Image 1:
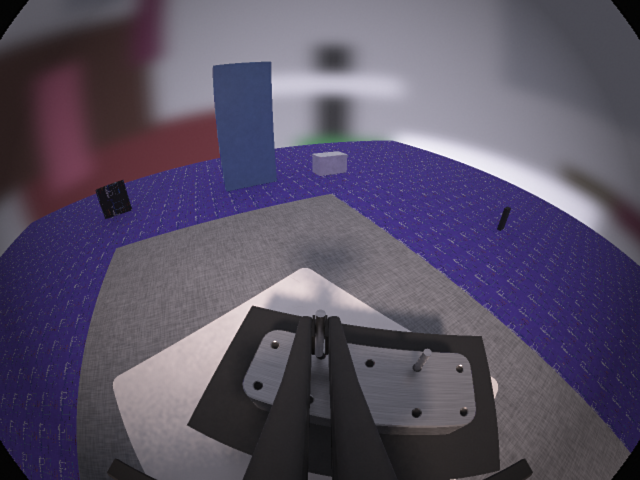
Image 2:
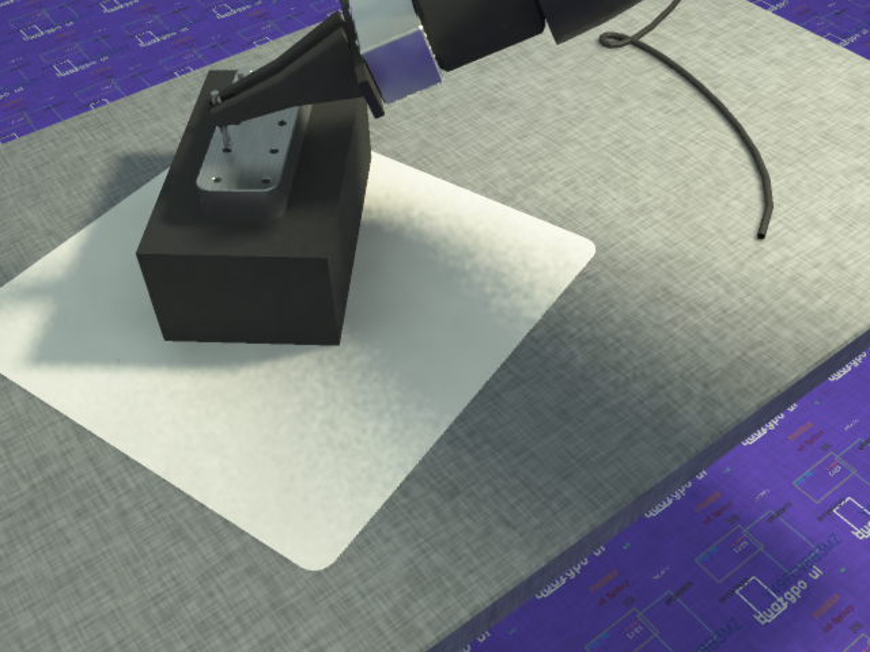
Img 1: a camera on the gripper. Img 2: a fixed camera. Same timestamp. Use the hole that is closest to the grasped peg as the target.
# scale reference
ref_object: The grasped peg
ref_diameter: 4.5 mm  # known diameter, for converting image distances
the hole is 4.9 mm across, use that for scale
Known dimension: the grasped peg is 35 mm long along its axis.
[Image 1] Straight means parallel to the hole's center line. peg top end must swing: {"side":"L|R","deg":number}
{"side":"L","deg":2}
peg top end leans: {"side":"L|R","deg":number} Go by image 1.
{"side":"R","deg":2}
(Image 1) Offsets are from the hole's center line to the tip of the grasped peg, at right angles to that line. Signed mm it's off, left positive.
1.3 mm
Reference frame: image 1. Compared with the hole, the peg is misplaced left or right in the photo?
Left
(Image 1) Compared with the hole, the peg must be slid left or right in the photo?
Right
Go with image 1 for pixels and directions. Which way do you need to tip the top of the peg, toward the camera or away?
toward
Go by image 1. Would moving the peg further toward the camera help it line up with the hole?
No
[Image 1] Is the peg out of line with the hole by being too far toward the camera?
Yes
